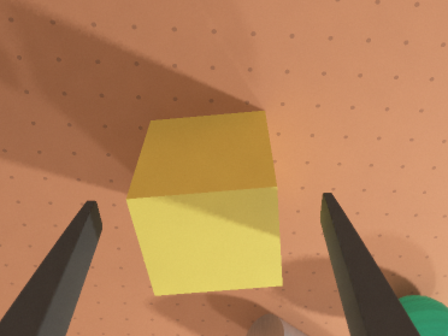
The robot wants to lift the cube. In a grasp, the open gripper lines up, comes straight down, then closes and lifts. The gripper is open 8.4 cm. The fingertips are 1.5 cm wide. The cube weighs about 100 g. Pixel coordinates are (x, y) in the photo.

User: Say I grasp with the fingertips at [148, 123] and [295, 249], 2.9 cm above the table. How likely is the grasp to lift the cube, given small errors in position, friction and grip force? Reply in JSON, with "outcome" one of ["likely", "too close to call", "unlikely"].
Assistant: {"outcome": "likely"}
